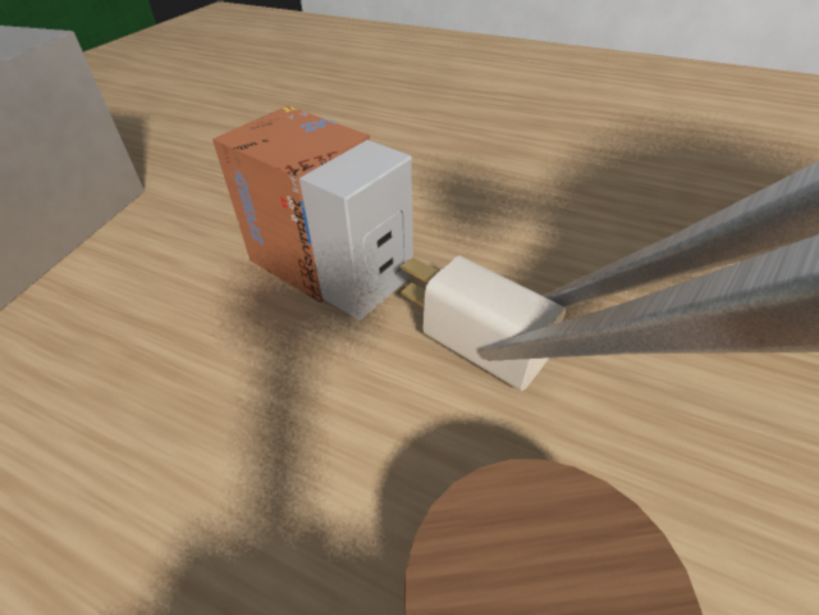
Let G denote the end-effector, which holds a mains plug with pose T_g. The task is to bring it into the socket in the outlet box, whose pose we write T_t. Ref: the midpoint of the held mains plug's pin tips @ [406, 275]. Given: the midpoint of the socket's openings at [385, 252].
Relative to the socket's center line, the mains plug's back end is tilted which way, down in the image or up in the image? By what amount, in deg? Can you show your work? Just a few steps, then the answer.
Leading end at [406, 275]
30 mm back along its center line: [473, 312]
If it were straight, that would be at [474, 310]
The difference has a component of 2.4 px down in the image
At about 2.9 px/mm, that's 2.4 / 2.9 = 0.8 mm
Its back end leans asin(0.8 / 30) = 2° that way, so its leading end points up in the image
Answer: Down, 2 degrees
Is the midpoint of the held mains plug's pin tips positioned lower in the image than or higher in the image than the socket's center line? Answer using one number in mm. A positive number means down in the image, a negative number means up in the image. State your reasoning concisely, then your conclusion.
Leading end at [406, 275], socket at [385, 252]
Gap along the axis ≈ 11.4 mm
Pushed straight in, it lands at [382, 263]
Its miss has a component of 11.0 px down in the image
Scale that way ≈ 2.64 px/mm
Offset = 11.0 / 2.64 = 4.2 mm
Answer: 4.2
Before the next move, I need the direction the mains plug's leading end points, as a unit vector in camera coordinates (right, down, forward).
[-0.78, -0.45, 0.43]
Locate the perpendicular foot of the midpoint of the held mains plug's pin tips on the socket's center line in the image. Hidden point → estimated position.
[409, 264]
